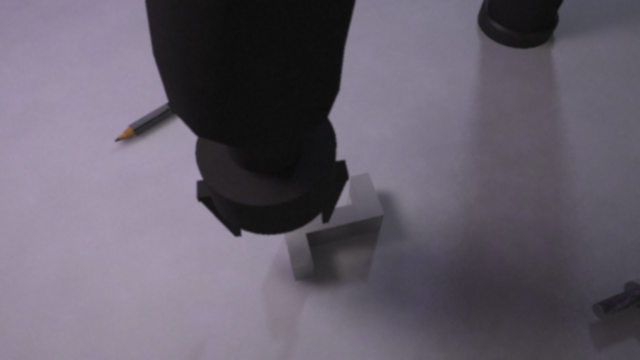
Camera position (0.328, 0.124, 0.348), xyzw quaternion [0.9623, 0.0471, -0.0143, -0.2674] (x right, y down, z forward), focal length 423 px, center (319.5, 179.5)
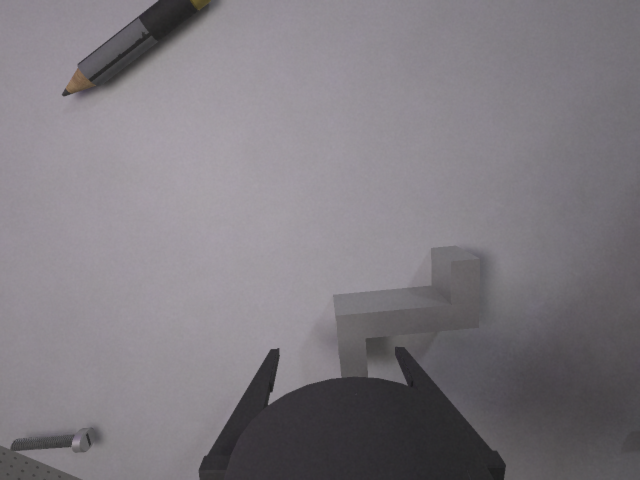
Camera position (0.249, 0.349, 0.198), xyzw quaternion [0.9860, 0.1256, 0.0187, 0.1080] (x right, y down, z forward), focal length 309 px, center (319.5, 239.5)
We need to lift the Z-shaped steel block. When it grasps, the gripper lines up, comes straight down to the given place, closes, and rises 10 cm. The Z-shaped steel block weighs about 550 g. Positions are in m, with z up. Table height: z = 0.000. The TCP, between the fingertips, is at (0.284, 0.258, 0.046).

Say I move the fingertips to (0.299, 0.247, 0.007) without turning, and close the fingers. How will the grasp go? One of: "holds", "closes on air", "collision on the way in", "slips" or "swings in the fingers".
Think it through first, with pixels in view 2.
Open fingertips: (304, 339) and (396, 337)
Their height above the table: 0.007 m
Way in: clear.
The fingers overlap it by 0.024 m from their tips.
Width at the pads: 0.016 m
Once gripped, the pads press on it about 5° from head-on.
Weight: about 550 g
Center of mass: (400, 310), 0.040 m horizontally from the middle of where it's gripped
The pads can hold that.
Answer: holds

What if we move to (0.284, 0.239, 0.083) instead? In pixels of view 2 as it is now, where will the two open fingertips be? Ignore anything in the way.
(260, 436) and (401, 434)

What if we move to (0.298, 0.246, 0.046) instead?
(299, 377) and (412, 375)

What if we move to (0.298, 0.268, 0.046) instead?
(308, 343) and (424, 341)
